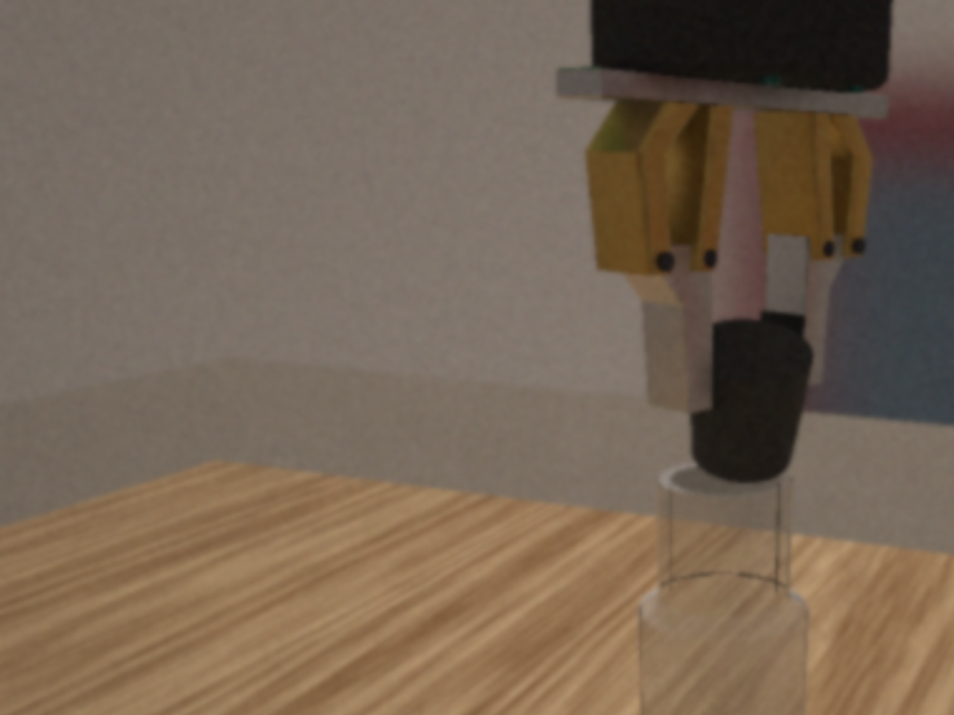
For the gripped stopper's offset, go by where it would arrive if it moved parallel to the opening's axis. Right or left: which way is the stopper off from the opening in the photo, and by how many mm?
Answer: Right, 4 mm

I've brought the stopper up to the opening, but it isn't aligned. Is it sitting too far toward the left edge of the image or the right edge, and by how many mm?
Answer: The right edge, 4 mm

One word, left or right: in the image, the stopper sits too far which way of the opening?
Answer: right

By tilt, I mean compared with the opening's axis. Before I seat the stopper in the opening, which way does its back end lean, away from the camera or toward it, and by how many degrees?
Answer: Toward the camera, by 21 degrees.

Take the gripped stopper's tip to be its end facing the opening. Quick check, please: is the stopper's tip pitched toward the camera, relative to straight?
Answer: No

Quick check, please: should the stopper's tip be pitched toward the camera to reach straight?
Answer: Yes

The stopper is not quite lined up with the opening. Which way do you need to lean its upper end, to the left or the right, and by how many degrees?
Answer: To the left, 4°

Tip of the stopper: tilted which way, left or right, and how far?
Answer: 4° to the left
